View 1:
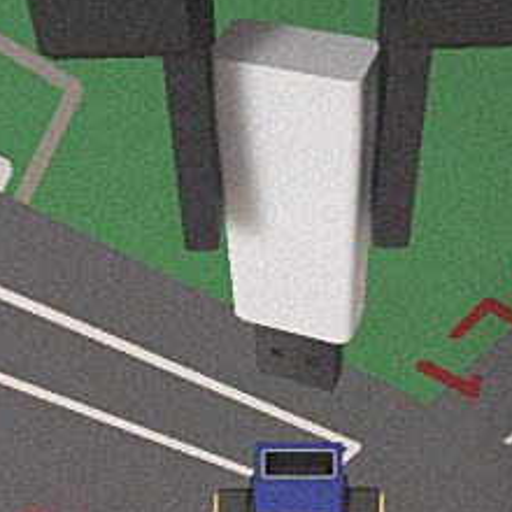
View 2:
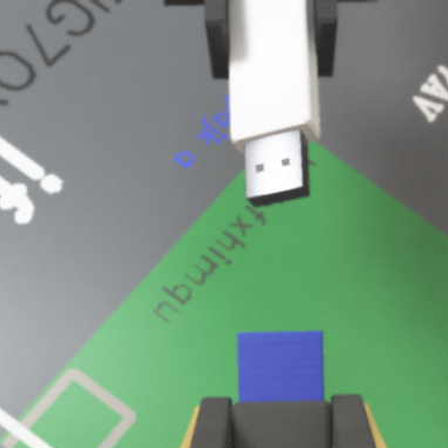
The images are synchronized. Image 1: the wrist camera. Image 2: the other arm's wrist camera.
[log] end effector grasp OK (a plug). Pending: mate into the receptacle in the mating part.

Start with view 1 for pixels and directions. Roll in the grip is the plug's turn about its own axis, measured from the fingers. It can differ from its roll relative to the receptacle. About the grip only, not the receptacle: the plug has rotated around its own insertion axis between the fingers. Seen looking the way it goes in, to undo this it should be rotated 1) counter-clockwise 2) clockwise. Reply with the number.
1
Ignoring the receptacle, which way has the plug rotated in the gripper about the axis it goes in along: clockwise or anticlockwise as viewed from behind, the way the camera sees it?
clockwise
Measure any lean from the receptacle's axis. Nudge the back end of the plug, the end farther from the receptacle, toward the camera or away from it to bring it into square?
Toward the camera
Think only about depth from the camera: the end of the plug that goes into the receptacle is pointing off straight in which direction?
Toward the camera
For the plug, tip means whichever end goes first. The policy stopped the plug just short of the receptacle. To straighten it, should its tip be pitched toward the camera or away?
Its tip should be pitched away from the camera.
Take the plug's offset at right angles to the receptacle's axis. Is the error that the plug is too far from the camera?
Yes
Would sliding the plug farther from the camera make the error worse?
Yes
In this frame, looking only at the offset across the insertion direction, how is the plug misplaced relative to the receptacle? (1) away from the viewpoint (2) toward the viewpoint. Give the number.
1
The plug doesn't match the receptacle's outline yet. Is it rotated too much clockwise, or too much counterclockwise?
It's rotated too much clockwise.
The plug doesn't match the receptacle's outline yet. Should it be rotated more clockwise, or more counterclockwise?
It should be rotated more counterclockwise.
